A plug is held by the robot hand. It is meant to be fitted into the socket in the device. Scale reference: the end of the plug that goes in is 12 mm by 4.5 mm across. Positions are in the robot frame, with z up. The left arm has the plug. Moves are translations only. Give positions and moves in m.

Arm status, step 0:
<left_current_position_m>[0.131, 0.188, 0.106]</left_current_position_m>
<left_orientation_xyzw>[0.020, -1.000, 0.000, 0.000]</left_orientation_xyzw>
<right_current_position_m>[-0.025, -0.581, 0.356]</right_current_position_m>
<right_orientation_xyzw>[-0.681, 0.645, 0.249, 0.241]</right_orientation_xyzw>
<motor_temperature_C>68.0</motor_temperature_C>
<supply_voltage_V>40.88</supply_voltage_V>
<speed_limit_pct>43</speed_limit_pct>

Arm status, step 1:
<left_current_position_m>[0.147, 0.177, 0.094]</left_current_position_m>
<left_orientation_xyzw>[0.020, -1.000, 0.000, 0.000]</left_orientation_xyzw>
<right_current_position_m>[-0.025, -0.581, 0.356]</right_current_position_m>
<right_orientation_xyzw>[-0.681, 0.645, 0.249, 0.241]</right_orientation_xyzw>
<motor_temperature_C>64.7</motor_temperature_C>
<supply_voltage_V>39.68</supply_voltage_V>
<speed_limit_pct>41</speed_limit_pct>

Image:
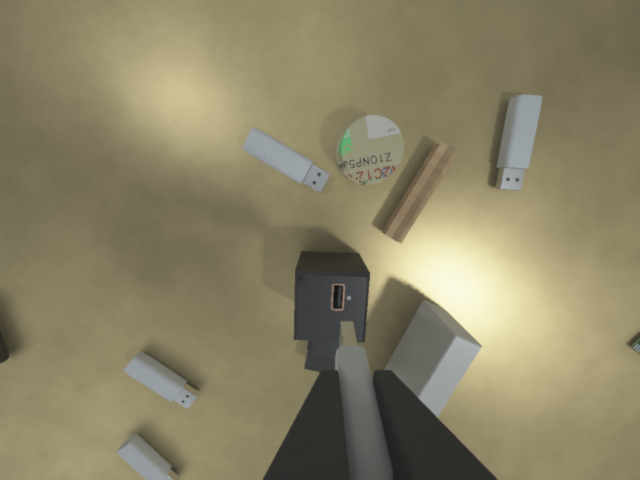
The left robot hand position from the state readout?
[0.147, 0.177, 0.094]
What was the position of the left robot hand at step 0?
[0.131, 0.188, 0.106]
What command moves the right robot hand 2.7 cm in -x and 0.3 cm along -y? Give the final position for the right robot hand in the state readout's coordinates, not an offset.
[-0.052, -0.584, 0.356]
